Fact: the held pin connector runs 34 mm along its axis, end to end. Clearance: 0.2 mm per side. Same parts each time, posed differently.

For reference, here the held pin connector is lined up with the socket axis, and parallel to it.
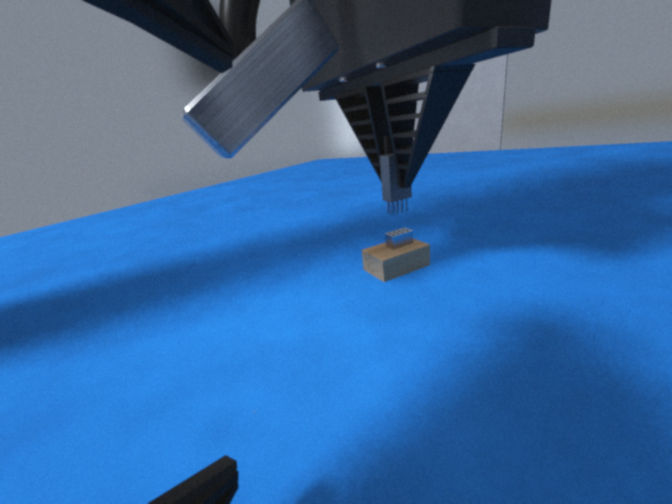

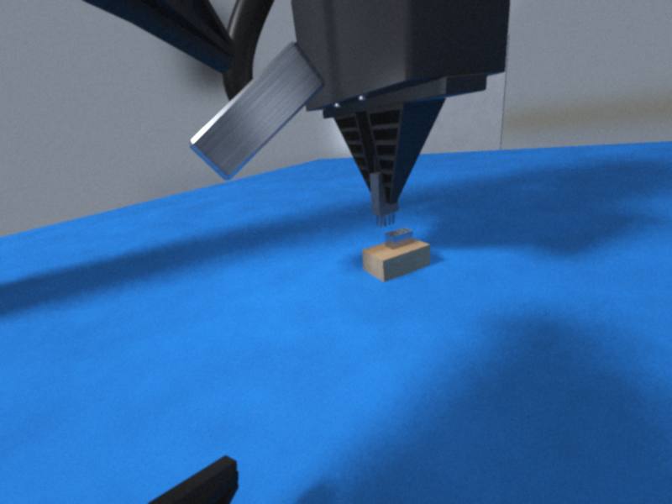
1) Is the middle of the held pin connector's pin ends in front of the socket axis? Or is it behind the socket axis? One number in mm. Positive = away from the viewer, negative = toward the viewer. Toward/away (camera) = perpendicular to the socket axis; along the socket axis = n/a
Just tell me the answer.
12
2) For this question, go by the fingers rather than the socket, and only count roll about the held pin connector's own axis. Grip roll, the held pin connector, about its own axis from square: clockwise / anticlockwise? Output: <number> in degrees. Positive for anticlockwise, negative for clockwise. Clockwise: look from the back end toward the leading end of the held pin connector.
9
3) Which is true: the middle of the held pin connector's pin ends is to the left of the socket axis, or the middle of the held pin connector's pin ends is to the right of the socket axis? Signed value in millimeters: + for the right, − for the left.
-8
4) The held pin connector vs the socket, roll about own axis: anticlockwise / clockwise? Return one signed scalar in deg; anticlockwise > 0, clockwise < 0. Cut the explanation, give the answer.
3
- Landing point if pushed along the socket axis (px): (385, 226)
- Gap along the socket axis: 1 mm

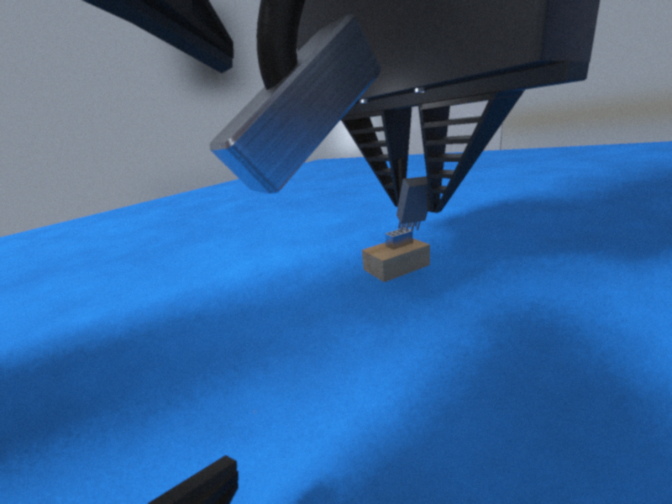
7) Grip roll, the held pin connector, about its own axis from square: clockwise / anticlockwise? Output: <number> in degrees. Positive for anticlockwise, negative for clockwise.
-30
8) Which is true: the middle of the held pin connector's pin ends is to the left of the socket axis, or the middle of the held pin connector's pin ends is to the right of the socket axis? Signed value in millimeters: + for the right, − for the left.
6
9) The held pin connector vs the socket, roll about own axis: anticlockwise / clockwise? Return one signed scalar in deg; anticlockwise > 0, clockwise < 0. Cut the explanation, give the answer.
-17
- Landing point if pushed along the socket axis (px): (408, 231)
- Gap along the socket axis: 1 mm
